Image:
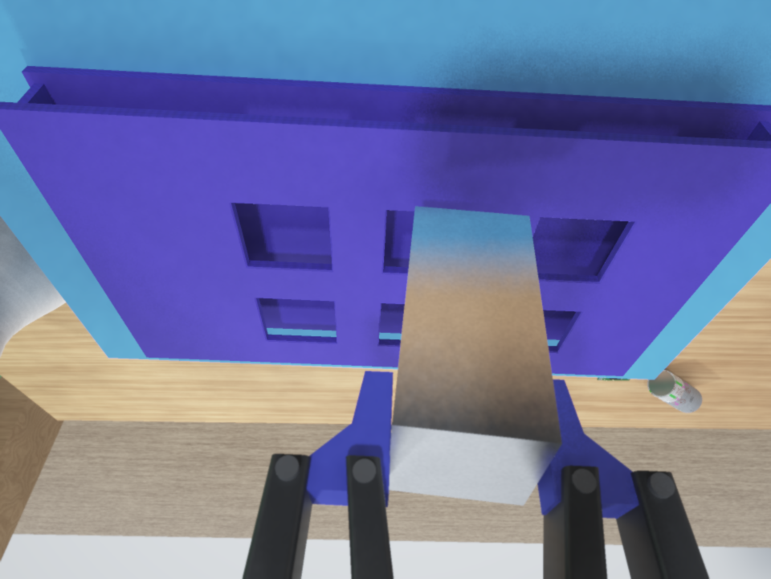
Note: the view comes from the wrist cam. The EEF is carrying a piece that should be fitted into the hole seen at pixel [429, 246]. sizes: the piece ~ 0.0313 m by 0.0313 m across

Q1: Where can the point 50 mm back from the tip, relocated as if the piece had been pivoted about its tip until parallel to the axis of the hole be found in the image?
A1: (480, 409)
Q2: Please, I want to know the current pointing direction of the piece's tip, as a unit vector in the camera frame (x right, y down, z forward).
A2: [0.10, -0.72, 0.68]
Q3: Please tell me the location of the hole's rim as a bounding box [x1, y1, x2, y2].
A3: [383, 211, 483, 277]
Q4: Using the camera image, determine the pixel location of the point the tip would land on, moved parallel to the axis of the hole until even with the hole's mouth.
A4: (459, 205)
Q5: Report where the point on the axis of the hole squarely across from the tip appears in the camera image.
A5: (431, 292)
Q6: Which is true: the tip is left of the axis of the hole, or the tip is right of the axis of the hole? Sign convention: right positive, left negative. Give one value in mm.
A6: 10.9
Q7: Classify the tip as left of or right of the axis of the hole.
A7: right
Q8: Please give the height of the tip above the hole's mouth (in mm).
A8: 20.8 mm
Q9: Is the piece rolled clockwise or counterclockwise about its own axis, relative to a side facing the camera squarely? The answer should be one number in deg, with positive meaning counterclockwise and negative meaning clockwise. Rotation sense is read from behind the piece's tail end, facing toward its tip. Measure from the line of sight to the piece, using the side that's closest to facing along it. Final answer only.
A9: -7.9
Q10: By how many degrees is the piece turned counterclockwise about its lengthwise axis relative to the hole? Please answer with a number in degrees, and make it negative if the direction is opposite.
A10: 1.4
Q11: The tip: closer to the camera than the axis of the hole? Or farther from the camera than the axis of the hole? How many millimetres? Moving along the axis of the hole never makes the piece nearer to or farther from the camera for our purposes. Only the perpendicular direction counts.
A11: closer, 18.2 mm
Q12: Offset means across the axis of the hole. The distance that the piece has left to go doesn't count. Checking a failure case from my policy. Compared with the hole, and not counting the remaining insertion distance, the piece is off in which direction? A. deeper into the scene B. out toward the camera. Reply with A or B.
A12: B
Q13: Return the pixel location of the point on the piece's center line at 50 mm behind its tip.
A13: (464, 401)
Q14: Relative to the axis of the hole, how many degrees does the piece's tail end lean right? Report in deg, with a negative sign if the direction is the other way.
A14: -4.2
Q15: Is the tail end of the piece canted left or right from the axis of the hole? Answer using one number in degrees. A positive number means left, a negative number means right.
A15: 4.2
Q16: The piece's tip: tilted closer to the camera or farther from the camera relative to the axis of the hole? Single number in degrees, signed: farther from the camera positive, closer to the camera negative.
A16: 5.0
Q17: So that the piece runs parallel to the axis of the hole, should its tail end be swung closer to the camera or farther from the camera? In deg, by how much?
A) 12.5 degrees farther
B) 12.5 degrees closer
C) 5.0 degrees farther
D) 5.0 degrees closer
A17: C
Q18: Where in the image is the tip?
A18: (464, 252)
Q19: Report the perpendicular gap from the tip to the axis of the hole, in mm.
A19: 21.2 mm
